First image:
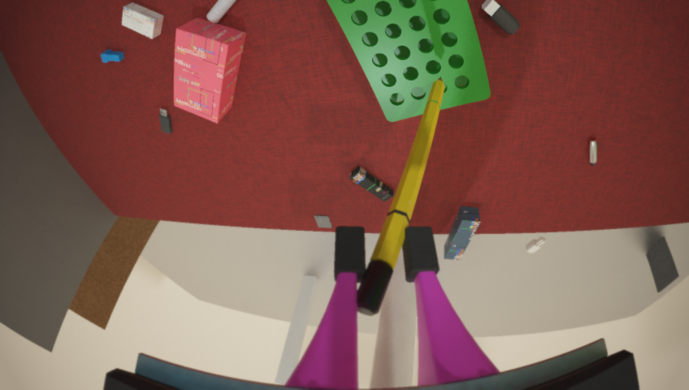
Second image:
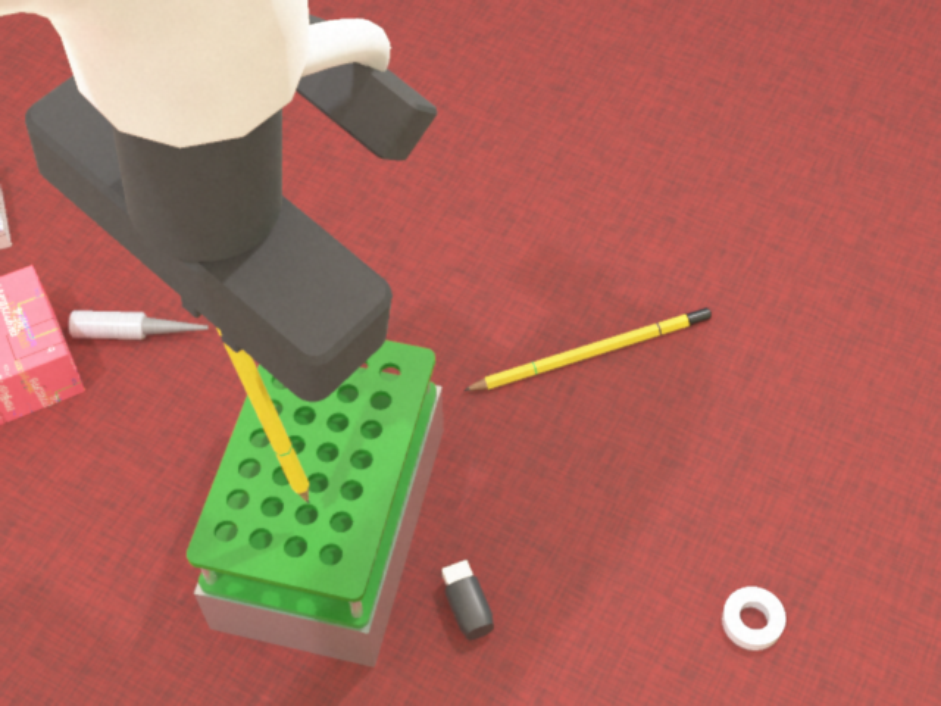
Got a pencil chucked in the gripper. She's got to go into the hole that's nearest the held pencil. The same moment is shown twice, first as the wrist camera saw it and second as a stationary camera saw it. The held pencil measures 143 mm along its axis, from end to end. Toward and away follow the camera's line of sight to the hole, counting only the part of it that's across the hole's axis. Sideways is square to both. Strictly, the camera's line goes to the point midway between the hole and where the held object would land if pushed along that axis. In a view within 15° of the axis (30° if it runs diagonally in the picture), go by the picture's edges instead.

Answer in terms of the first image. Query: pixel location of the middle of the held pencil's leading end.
(440, 77)

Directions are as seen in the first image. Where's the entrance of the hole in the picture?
(433, 67)

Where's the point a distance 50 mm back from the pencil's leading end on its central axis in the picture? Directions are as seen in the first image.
(430, 116)

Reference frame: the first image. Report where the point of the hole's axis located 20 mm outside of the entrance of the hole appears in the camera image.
(436, 79)

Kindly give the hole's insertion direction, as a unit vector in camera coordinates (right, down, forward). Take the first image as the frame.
[0.18, -0.74, 0.65]

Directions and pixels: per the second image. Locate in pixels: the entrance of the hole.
(306, 514)

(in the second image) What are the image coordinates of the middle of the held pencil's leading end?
(308, 502)

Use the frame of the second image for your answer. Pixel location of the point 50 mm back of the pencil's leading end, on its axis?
(276, 433)

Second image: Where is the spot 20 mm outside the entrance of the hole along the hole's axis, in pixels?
(301, 493)

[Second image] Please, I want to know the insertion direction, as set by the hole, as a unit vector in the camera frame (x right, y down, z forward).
[0.00, 0.55, 0.84]

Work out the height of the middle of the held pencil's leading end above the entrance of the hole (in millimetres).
15.5 mm

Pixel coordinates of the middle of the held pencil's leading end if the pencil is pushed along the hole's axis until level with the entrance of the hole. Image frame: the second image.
(312, 518)

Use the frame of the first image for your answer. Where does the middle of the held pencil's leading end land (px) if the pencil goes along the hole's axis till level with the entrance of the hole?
(438, 68)

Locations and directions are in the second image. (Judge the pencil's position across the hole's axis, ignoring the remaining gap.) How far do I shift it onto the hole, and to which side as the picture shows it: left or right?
1.9 mm to the left

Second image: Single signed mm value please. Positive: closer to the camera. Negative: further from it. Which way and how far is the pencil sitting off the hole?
2.8

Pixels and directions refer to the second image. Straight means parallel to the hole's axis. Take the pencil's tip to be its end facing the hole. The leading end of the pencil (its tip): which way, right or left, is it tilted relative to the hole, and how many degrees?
Right, 7°

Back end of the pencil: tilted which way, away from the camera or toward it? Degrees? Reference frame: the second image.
Away from the camera, 10°

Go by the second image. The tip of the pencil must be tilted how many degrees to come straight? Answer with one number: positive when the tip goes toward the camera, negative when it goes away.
-10°
